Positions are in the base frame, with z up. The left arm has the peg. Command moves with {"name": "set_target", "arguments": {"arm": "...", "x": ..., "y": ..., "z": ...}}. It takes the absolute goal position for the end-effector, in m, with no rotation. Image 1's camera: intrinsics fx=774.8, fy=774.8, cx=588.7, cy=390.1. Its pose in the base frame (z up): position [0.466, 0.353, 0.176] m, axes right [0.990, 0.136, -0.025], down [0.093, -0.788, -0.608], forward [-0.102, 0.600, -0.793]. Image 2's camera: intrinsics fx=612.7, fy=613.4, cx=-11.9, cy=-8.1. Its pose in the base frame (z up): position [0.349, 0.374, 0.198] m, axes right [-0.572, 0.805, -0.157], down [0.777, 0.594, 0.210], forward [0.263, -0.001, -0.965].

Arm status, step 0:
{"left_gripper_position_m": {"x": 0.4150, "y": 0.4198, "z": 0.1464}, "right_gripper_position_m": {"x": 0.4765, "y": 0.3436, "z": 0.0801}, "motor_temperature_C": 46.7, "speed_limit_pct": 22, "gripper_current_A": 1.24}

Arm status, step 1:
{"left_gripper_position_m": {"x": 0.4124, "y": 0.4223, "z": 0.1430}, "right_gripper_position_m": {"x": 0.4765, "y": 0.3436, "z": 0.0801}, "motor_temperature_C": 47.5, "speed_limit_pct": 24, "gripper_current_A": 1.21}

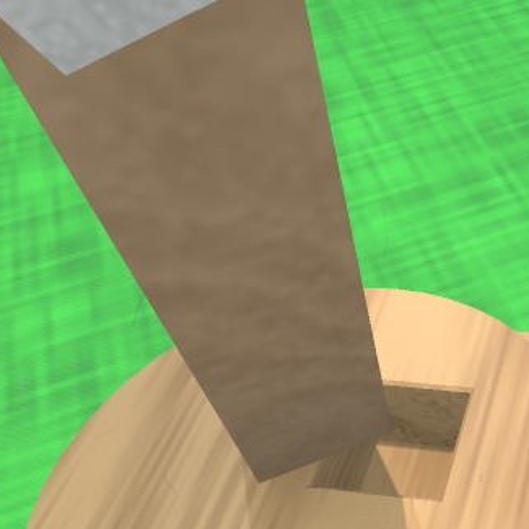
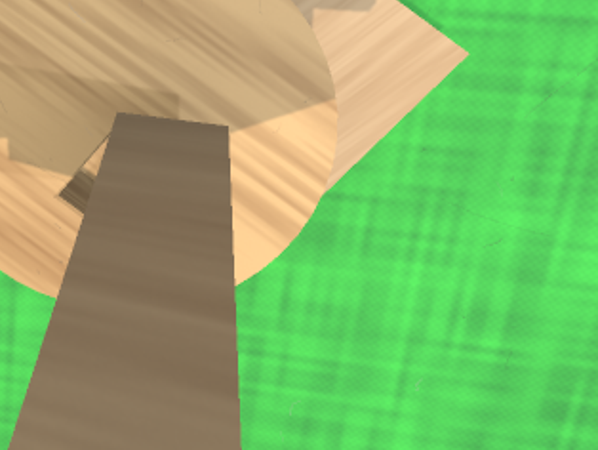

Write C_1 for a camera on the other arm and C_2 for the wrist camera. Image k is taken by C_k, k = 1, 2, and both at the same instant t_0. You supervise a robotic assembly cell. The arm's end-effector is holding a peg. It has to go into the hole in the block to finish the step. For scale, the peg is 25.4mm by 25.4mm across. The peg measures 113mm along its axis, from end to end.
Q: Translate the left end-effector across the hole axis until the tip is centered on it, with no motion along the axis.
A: {"name": "set_target", "arguments": {"arm": "left", "x": 0.4279, "y": 0.4224, "z": 0.1430}}

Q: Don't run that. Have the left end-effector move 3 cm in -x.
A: {"name": "set_target", "arguments": {"arm": "left", "x": 0.3824, "y": 0.4223, "z": 0.1430}}

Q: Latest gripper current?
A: 1.21 A
